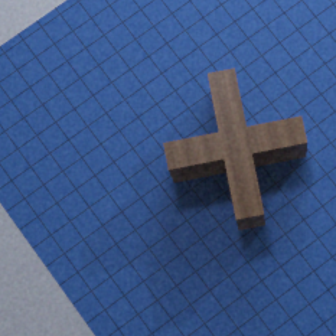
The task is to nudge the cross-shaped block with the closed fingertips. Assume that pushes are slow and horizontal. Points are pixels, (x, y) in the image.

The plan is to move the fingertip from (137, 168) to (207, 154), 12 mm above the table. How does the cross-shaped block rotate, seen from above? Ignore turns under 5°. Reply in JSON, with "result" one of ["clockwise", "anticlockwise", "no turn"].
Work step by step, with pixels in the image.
In the image, it goes mostly right.
The center of mass is at (236, 150).
The push's line passes through the center of mass.
Pushing right, through the center of mass, slides it with almost no turn.
Answer: {"result": "no turn"}
